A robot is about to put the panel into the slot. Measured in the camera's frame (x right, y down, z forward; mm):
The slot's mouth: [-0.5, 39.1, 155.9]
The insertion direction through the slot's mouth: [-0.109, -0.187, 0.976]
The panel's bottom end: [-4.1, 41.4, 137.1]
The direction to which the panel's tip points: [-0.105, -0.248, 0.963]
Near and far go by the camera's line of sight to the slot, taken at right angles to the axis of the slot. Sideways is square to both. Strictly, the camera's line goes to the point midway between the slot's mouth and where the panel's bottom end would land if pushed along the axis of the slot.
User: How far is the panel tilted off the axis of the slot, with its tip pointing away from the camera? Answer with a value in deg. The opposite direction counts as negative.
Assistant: -3.5
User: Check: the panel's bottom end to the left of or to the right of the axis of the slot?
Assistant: Left
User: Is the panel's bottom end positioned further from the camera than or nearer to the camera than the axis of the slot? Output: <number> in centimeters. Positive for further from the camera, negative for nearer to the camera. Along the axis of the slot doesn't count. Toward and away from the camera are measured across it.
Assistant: -0.2
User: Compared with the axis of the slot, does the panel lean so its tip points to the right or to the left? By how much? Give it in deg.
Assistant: 0.9° right
